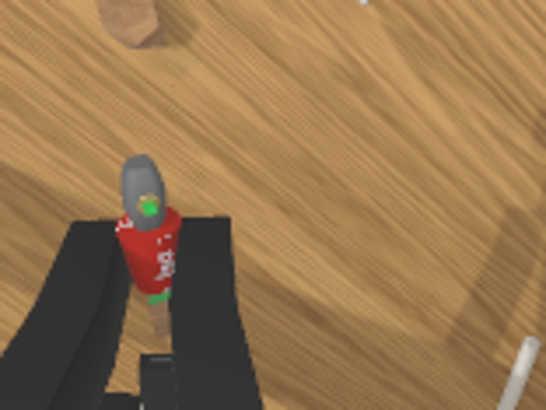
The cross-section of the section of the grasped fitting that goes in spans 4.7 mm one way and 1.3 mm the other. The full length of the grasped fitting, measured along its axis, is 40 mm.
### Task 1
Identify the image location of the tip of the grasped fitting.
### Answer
[166, 334]

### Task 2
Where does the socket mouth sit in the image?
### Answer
[160, 361]

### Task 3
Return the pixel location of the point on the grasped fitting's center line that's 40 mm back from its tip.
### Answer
[138, 163]

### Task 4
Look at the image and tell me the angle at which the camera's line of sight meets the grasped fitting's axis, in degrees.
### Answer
45.5°

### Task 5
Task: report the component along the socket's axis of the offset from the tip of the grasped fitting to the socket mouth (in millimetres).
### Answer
6.9 mm

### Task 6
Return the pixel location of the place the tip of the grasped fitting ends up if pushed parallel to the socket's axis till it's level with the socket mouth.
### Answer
[169, 361]

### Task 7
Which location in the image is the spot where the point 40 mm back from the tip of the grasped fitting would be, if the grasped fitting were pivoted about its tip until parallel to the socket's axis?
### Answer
[151, 154]

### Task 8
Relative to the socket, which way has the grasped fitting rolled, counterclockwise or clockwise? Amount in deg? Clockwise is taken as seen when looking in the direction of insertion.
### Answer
Can't tell exactly from this view: probably between 7.0° clockwise and 43.0° counterclockwise. I'd look again from closer, or from another side.

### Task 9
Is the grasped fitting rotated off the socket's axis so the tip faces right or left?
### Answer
right

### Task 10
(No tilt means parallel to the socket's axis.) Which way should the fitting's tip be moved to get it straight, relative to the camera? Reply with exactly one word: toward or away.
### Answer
toward

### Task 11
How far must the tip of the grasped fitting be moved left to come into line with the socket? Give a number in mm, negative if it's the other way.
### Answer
1.7

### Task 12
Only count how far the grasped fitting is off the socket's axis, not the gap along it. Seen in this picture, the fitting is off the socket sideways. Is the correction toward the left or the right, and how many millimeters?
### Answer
Toward the left, 1.7 mm

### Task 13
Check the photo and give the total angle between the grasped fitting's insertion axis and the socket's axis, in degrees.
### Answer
4.6°
